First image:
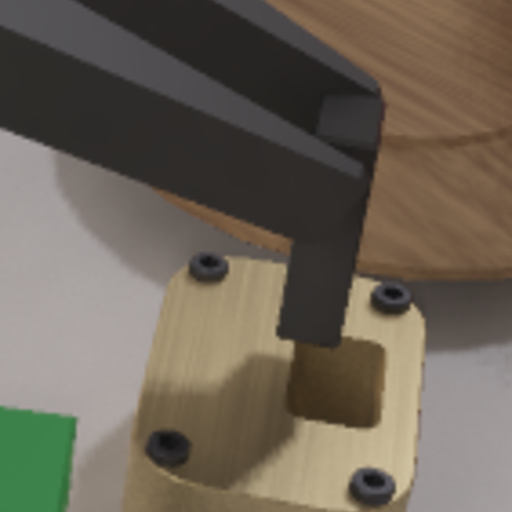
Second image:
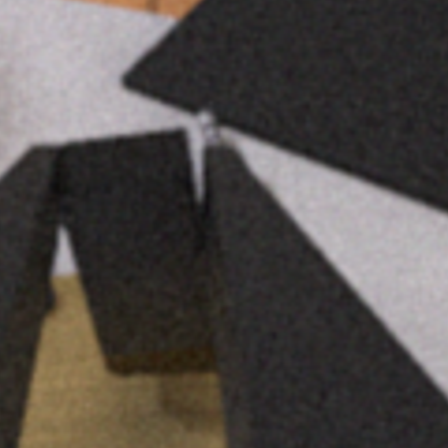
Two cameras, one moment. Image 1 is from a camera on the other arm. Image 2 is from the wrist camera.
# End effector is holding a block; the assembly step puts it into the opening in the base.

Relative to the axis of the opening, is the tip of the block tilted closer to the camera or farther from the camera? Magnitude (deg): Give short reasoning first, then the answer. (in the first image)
If it were straight, the block would be seen about 53° from end-on
It's seen about 61° from end-on
Its upper end leans 61 - 53 = 8° farther from the camera, so its tip points closer to the camera
Final answer: Closer, 8°

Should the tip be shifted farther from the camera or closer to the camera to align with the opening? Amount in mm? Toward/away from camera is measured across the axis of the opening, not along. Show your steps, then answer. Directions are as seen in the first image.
The first image: tip at (311, 318), opening at (336, 378)
The second image: tip at (160, 325), opening at (173, 333)
Let g be the gap along the axis, d the offset away from the first image's camera, and s the offset to the right in the first image
s ≈ -5.0 mm
In the first image it looks 7.4 mm out along the axis: 0.79 g + 0.62 d + 0.01 s = 7.4
In the second image it looks -1.7 mm across the axis (right is positive): -1.0 d + 0.01 s = -1.7
Solving: g = 8.1 mm, d = 1.6 mm
Final answer: Closer, 1.6 mm

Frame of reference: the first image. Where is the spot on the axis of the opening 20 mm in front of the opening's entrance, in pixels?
(361, 262)

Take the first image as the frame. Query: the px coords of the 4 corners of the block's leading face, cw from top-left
(290, 289), (343, 298), (334, 349), (279, 339)

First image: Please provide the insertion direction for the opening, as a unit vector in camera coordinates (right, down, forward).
[-0.01, 0.78, 0.63]

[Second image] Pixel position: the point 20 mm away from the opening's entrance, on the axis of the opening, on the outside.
(171, 233)

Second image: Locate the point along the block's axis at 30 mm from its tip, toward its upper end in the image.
(121, 159)

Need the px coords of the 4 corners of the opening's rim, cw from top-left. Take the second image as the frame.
(103, 298), (239, 292), (250, 371), (102, 377)

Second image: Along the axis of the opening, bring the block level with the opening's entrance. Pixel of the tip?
(162, 364)

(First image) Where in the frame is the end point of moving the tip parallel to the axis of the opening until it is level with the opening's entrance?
(302, 364)
